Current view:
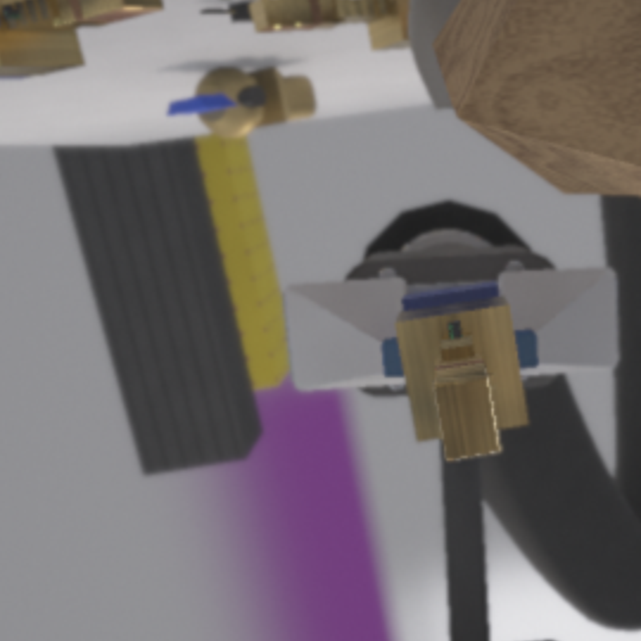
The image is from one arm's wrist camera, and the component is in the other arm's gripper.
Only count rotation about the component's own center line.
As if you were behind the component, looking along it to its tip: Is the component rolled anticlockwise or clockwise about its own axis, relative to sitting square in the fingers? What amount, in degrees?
clockwise, 6°

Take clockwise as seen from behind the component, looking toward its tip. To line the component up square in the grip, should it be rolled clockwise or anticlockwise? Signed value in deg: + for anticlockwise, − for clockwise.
6

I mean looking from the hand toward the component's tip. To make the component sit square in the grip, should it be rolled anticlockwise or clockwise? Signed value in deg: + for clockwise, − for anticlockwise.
-6
